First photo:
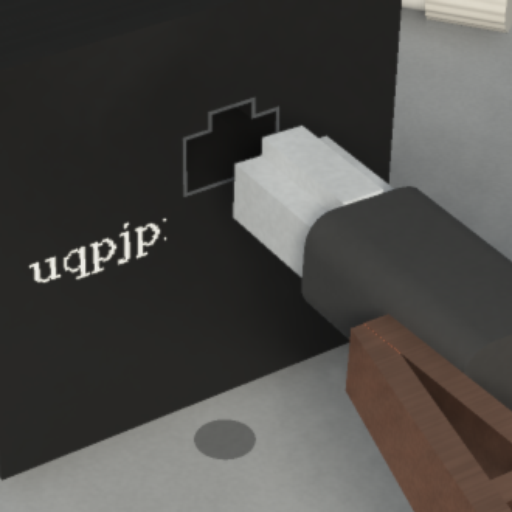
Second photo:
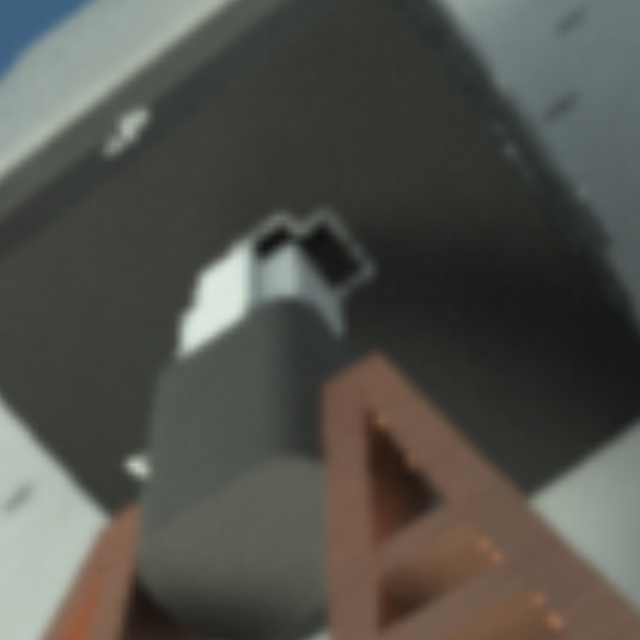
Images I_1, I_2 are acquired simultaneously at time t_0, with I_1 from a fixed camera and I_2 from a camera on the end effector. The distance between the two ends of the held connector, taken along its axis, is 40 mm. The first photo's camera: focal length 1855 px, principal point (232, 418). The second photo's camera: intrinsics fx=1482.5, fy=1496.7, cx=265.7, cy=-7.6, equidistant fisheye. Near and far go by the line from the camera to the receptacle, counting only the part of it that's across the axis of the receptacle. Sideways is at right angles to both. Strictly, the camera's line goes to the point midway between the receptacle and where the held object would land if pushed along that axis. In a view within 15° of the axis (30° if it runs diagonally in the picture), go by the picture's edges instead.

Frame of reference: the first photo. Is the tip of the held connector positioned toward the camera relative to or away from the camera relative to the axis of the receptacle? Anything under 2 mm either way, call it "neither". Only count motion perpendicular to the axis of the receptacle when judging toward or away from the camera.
Toward

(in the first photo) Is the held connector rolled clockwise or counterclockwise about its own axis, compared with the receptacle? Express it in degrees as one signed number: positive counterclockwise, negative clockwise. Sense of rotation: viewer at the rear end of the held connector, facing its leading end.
-2

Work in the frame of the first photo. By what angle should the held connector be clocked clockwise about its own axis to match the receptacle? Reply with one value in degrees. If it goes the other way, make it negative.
-2

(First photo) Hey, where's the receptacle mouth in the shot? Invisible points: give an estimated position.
(231, 151)

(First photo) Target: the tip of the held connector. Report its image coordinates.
(278, 175)

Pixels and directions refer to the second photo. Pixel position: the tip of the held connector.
(261, 307)

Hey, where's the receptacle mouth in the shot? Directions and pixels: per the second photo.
(296, 278)

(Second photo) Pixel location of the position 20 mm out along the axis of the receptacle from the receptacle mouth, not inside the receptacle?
(301, 369)

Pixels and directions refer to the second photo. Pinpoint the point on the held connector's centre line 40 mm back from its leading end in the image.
(259, 554)

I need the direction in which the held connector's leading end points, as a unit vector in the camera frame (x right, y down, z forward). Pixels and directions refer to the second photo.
[0.00, -0.19, 0.98]

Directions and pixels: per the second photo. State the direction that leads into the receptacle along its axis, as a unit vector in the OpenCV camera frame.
[0.00, -0.19, 0.98]

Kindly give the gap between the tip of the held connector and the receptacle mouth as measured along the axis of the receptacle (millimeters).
11.6 mm

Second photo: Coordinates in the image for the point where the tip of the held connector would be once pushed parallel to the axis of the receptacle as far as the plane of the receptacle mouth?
(261, 259)

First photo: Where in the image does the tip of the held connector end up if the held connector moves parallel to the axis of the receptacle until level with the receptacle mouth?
(220, 127)
